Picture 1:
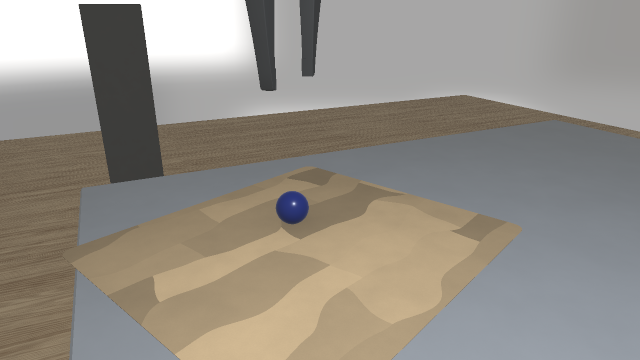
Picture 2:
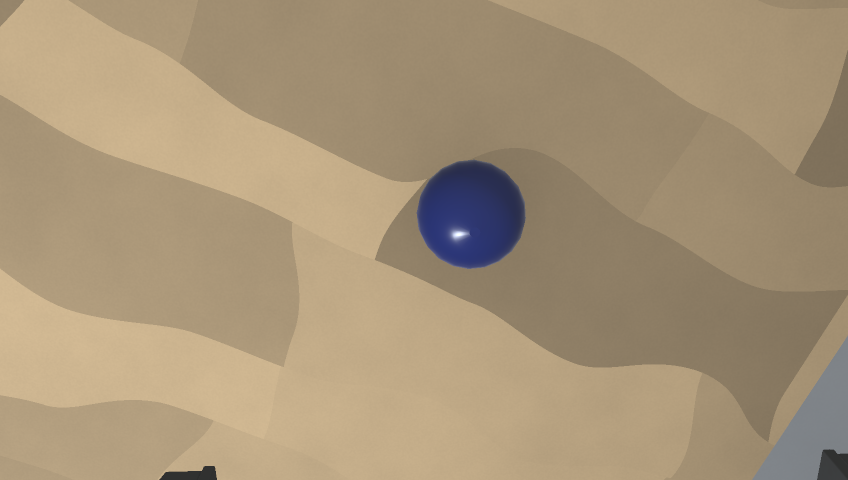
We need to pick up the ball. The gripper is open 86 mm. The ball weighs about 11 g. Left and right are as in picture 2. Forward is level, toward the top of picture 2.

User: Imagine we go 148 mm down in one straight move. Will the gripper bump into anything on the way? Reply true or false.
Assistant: true
